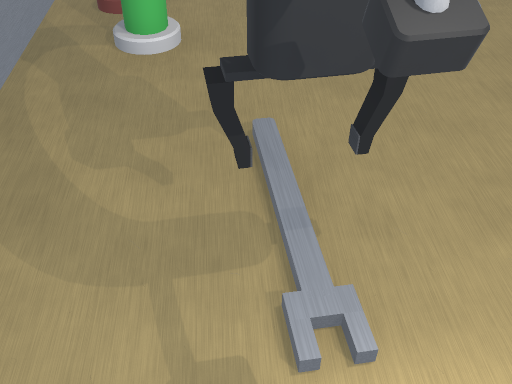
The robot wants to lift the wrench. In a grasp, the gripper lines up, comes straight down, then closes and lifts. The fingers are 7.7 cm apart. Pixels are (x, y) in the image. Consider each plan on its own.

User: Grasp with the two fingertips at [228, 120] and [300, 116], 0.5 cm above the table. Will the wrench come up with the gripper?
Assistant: No.

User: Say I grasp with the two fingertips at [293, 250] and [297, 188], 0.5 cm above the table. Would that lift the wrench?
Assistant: No

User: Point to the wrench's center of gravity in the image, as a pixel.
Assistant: [294, 224]
